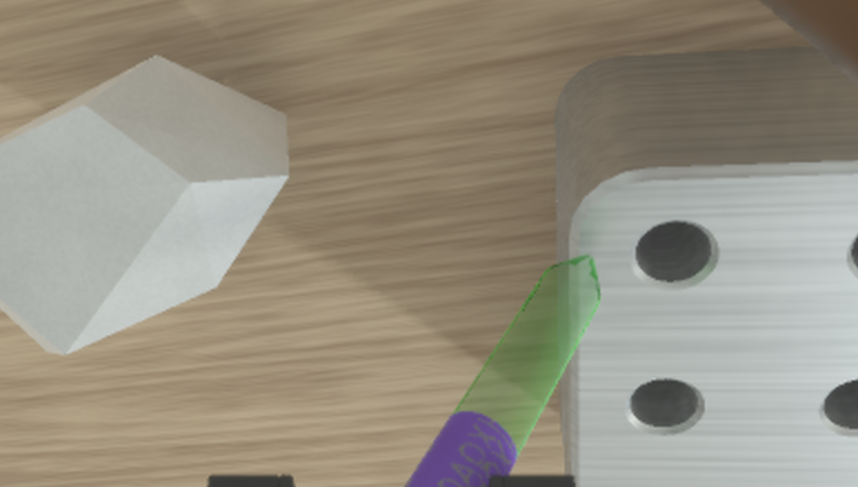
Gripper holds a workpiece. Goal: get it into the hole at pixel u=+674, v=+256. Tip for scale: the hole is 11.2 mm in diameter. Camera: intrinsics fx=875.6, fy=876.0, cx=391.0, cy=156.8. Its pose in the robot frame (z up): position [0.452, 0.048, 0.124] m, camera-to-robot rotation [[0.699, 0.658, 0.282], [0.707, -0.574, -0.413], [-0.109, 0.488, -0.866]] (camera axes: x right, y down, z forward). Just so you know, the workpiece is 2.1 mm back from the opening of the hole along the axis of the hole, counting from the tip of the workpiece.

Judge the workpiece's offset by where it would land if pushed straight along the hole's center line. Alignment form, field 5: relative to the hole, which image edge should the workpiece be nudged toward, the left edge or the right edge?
Right edge
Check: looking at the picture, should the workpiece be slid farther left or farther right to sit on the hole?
Farther right
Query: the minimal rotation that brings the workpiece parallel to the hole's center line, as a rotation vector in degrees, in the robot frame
[-16, 16, 0]
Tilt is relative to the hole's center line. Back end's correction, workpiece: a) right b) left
a
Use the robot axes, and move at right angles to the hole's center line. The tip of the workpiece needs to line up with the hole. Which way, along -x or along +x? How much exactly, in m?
0.009 m +x
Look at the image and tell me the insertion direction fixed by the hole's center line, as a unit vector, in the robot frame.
[0.00, 0.00, -1.00]
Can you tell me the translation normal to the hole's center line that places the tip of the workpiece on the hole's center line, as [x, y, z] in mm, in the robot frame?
[8.9, 9.6, 0.0]
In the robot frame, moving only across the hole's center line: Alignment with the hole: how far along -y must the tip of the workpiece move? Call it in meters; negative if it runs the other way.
-0.010
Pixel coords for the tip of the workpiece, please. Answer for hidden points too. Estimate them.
(587, 260)
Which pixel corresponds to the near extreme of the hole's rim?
(668, 225)
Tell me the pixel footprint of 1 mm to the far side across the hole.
5.4
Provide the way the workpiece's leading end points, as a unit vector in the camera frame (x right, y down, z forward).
[0.48, -0.43, 0.76]
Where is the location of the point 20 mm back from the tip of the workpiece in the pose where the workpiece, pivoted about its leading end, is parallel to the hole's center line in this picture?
(600, 350)
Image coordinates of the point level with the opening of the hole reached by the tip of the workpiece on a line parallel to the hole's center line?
(586, 252)
